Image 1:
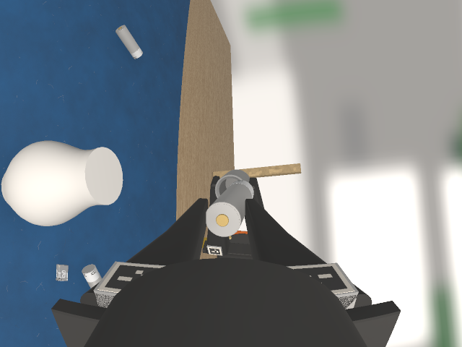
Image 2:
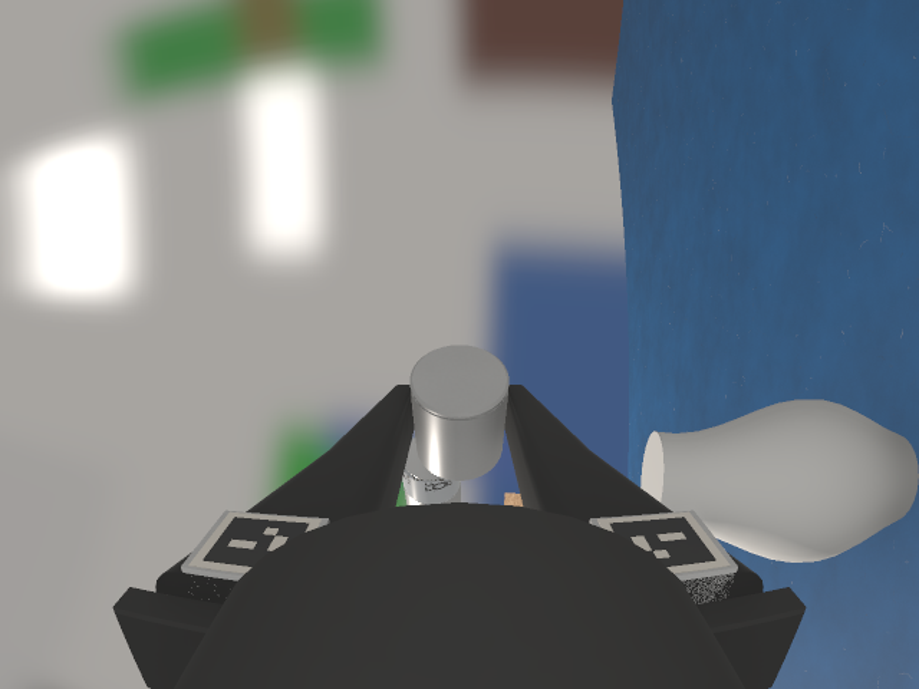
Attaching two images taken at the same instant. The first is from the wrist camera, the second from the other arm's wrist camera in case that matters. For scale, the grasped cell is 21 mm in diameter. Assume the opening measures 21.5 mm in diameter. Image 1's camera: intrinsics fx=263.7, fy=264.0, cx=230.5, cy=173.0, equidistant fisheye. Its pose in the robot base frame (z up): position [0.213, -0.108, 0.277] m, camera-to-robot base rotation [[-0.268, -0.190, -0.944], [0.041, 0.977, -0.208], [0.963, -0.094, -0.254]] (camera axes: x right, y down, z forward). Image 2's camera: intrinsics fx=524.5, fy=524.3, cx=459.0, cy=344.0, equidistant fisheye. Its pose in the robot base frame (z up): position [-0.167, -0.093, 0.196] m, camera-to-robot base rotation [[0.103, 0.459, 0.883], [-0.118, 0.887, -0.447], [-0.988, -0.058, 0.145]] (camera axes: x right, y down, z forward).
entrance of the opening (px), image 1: (230, 190)
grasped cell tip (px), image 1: (241, 192)
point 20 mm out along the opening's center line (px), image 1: (226, 196)
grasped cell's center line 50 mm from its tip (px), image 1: (229, 209)
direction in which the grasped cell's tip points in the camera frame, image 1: [0.19, -0.15, 0.97]
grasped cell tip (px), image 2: (430, 456)
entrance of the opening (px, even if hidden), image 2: (459, 445)
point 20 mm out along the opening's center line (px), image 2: (459, 478)
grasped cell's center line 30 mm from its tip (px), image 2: (433, 500)
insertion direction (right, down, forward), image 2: [0.00, -0.73, -0.68]
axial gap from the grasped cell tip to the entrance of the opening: 8.2 mm
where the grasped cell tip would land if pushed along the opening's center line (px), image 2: (428, 442)
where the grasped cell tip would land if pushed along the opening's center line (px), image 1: (242, 190)
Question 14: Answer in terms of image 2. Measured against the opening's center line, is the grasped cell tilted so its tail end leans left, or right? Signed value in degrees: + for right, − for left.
0
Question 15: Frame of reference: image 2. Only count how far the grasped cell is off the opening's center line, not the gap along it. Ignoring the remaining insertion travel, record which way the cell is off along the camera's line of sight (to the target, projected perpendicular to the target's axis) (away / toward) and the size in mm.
Away, 1.6 mm
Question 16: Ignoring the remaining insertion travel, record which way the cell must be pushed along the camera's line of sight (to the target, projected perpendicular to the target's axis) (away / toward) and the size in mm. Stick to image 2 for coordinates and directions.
Toward, 1.6 mm
